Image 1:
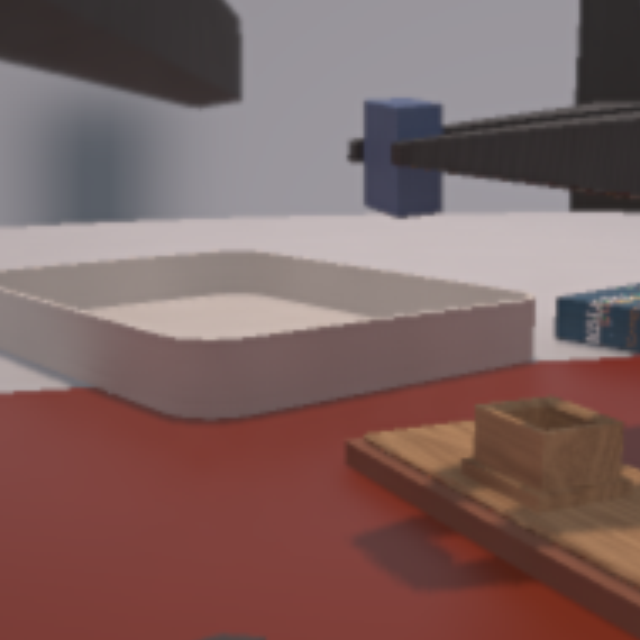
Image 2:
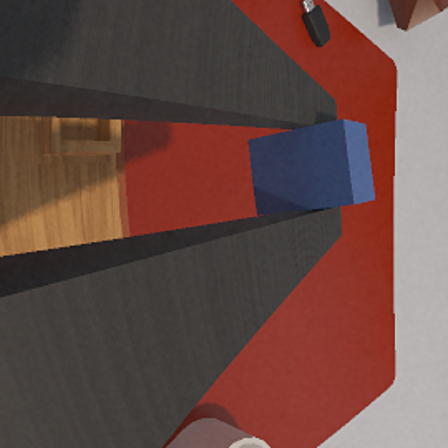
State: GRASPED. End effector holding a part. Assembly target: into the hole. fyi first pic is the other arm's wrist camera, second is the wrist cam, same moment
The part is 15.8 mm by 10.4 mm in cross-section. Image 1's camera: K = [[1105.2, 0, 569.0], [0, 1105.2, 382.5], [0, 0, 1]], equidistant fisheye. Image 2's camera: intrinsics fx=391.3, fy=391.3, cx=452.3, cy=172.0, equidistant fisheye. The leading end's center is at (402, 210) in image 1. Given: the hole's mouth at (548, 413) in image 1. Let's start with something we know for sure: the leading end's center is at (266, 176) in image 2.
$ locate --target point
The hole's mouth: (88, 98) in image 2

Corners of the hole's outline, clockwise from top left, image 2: (67, 54), (115, 62), (111, 140), (61, 139)
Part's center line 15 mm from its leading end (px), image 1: (402, 140)
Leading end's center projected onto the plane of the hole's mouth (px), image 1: (398, 403)
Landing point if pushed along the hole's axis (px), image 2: (165, 180)
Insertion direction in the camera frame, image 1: [-0.05, 0.98, 0.22]
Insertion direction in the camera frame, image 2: [-0.96, 0.03, 0.27]
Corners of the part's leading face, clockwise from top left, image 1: (364, 206), (406, 201), (442, 213), (398, 219)
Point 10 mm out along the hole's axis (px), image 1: (550, 368)

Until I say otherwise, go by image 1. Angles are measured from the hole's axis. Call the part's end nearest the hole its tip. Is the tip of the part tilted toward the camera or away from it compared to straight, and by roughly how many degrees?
Away from the camera, 7.8°

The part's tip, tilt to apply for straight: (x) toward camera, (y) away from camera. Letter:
x

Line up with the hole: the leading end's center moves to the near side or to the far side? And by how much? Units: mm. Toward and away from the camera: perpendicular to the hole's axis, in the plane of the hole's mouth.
4.5 mm to the near side

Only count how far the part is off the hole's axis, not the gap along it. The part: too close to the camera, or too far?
Too far
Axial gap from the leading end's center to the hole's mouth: 42.4 mm
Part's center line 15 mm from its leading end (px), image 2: (323, 167)

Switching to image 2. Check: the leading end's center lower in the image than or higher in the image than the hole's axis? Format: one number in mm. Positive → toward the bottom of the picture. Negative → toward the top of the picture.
25.5

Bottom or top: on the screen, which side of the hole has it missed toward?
bottom

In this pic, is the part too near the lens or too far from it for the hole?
Too far

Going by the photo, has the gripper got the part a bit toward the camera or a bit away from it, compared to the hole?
A bit away from the camera, 21.2 mm.
